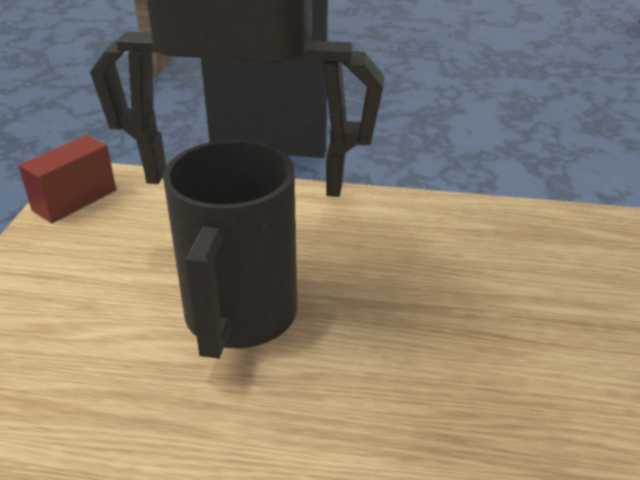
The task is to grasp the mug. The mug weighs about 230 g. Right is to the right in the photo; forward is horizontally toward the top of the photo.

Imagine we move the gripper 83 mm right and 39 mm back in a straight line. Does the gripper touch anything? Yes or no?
Yes
